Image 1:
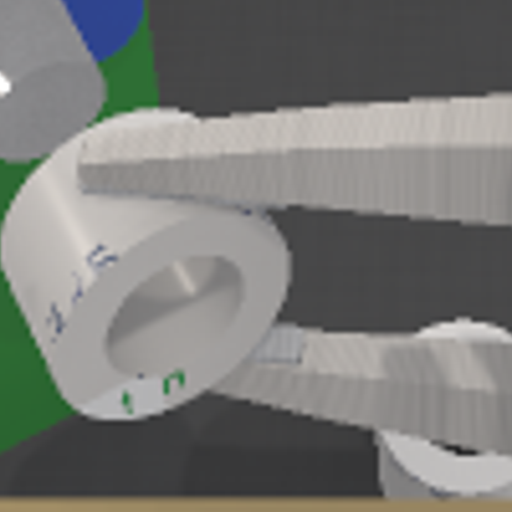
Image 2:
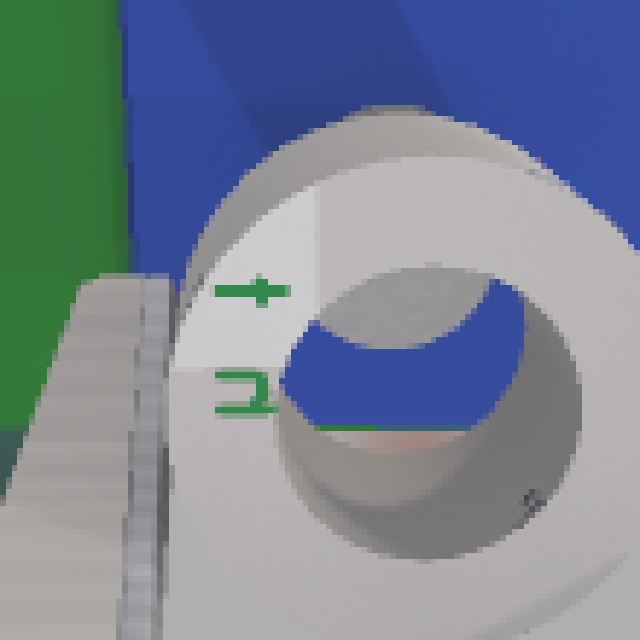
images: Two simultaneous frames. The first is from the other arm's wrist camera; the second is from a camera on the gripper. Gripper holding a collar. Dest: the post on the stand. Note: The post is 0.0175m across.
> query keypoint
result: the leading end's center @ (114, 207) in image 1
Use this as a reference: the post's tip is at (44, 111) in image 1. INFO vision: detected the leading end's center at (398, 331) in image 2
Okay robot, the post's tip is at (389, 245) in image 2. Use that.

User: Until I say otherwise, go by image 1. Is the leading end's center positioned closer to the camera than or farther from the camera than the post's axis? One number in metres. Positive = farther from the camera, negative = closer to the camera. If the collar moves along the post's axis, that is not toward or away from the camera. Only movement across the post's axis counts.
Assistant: 0.000
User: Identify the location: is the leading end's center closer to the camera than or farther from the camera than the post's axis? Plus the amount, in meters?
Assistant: 0.000 m
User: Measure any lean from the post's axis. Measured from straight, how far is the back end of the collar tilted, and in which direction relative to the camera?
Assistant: 6°, toward the camera
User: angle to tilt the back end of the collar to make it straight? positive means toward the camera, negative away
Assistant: -6°
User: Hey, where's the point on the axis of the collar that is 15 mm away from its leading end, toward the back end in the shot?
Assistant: (162, 292)
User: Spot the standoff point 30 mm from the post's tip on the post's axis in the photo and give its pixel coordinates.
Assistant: (134, 287)
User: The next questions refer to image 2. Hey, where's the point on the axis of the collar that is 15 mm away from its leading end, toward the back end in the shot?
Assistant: (422, 396)
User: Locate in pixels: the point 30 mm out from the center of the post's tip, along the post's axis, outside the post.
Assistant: (383, 343)
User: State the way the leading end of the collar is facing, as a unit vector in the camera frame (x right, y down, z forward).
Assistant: [-0.11, -0.27, 0.96]
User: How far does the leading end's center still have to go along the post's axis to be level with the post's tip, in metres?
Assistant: 0.019 m
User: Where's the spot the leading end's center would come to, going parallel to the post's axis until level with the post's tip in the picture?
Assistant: (400, 272)
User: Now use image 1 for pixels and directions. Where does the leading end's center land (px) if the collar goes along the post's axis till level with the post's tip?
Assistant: (59, 100)
